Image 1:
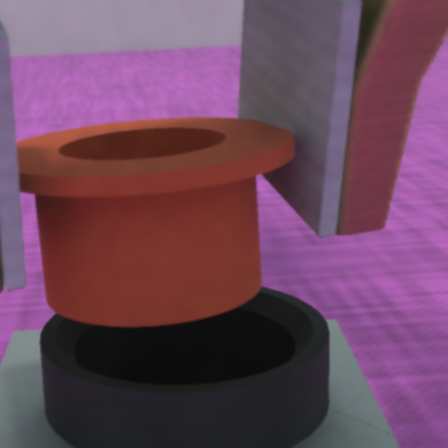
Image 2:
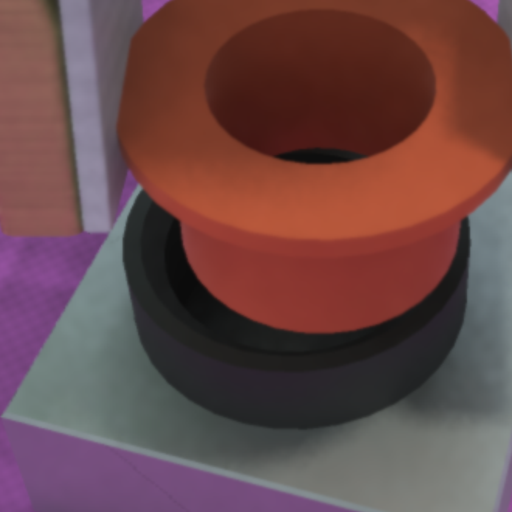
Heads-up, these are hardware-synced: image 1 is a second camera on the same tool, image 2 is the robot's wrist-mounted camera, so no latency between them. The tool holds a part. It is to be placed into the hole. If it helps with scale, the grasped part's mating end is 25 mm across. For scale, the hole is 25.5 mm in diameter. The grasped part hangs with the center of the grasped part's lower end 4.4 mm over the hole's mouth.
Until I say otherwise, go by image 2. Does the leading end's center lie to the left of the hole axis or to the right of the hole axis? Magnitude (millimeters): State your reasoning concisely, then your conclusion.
Leading end at (320, 220), hole at (296, 230)
Gap along the axis ≈ 4.4 mm
Pushed straight in, it lands at (321, 253)
Its miss has a component of 24.4 px right
Scale that way ≈ 10.66 px/mm
Offset = 24.4 / 10.66 = 2.3 mm
Answer: Right, 2.3 mm
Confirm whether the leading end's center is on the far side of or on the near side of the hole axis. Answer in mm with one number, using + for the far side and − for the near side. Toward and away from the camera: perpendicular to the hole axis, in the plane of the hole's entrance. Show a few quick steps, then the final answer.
Image 2: leading end at (320, 220), hole at (296, 230)
Image 1: leading end at (153, 286), hole at (183, 327)
Let g be the gap along the axis, d the offset away from image 2's camera, and s the offset to the right in image 2
s ≈ 2.3 mm
In image 2 it looks 0.7 mm out along the axis: 0.68 g + 0.73 d - 0.01 s = 0.7
In image 1 it looks 4.9 mm out along the axis: 0.92 g - 0.36 d - 0.14 s = 4.9
Solving: g = 4.4 mm, d = -3.1 mm
Answer: -3.1
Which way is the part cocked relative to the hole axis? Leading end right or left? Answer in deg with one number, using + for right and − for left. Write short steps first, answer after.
Leading end at (320, 220)
10 mm back along its center line: (320, 142)
If it were straight, that would be at (316, 140)
The difference has a component of 3.6 px right
At about 11.76 px/mm, that's 3.6 / 11.76 = 0.3 mm
Its top leans asin(0.3 / 10) = 2° that way, so its leading end points left
Answer: -2
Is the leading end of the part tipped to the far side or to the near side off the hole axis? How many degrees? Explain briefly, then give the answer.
Leading end at (320, 220)
10 mm back along its center line: (320, 142)
If it were straight, that would be at (316, 140)
The difference has a component of 2.2 px to the near side
At about 8.04 px/mm, that's 2.2 / 8.04 = 0.3 mm
Its top leans asin(0.3 / 10) = 2° that way, so its leading end points to the far side
Answer: Far side, 2°
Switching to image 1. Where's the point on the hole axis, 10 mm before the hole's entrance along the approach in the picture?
(180, 244)
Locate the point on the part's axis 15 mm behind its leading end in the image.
(143, 159)
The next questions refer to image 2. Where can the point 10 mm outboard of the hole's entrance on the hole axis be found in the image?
(291, 153)
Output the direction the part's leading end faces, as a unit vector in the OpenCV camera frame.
[0.00, 0.72, 0.70]
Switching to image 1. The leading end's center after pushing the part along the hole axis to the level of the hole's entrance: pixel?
(155, 321)
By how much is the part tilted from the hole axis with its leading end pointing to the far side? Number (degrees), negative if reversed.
-1
